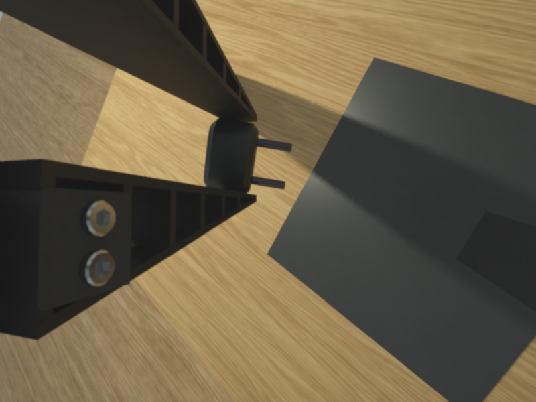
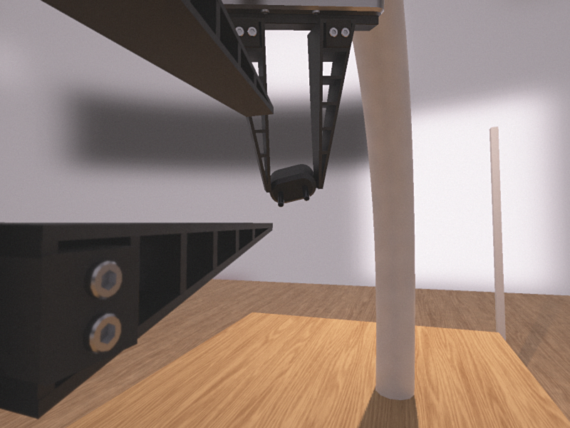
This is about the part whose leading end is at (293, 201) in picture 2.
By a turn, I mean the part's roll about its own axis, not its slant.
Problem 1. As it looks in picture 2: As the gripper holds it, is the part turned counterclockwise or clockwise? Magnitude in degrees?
16.0° counterclockwise
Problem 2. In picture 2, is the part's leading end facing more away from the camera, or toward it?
Toward
